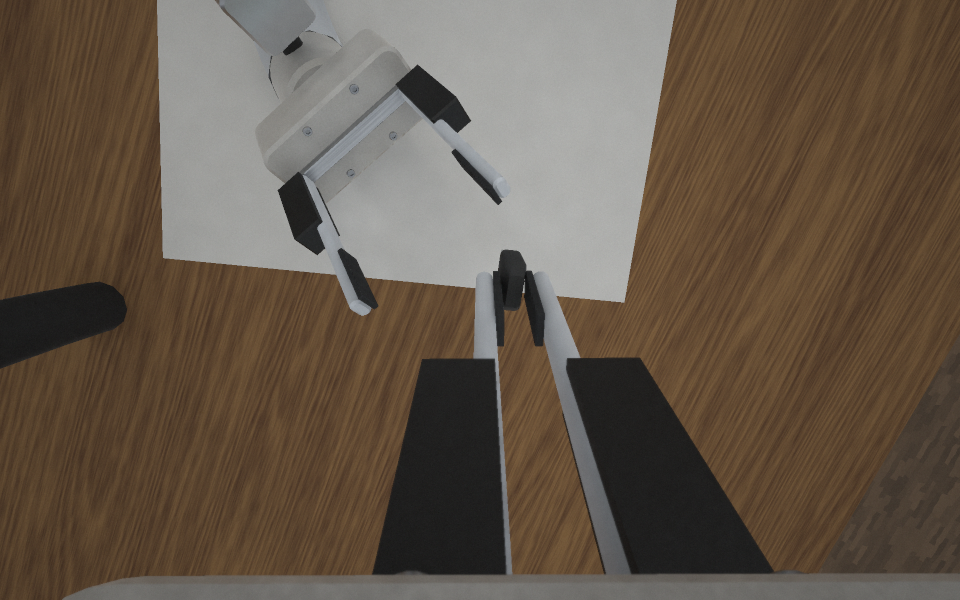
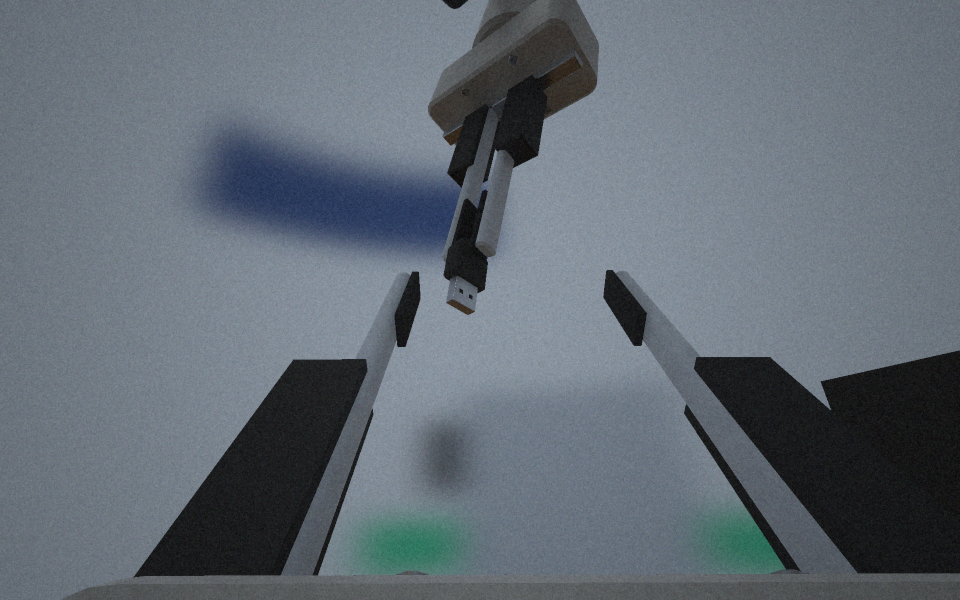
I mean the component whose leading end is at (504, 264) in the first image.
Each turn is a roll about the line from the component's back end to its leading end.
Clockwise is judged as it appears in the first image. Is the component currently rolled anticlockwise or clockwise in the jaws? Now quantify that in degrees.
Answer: 7° clockwise
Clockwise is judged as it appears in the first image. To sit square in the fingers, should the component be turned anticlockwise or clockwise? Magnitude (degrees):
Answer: 7° anticlockwise
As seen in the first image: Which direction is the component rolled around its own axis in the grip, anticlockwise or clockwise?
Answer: clockwise
